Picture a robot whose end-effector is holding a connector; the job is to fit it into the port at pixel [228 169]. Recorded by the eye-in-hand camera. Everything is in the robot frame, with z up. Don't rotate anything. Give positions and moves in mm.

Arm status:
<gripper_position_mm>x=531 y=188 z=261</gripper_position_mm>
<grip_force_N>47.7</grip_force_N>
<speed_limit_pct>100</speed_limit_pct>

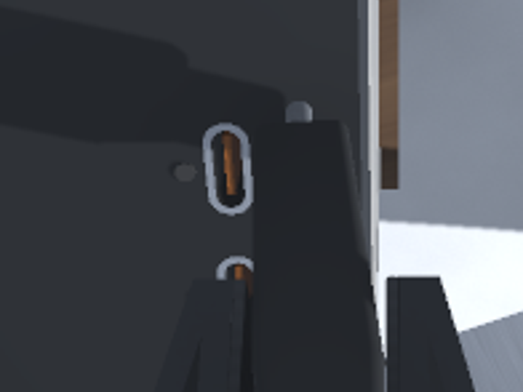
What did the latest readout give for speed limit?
100%
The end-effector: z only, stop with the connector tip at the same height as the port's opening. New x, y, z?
x=531 y=188 z=260
